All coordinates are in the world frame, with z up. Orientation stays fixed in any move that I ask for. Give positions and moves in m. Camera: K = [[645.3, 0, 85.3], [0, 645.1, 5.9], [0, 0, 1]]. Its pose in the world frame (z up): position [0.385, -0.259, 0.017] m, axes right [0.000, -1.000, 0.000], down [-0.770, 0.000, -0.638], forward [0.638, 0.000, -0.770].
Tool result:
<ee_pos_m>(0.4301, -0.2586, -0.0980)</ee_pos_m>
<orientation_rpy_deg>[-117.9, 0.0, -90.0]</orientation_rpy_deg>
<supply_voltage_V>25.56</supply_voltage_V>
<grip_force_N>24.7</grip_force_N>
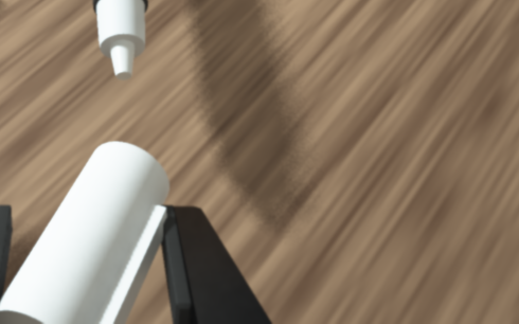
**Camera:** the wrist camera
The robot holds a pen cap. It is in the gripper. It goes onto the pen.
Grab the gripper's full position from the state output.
(0.4301, -0.2586, -0.0980)

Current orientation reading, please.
[-117.9, 0.0, -90.0]
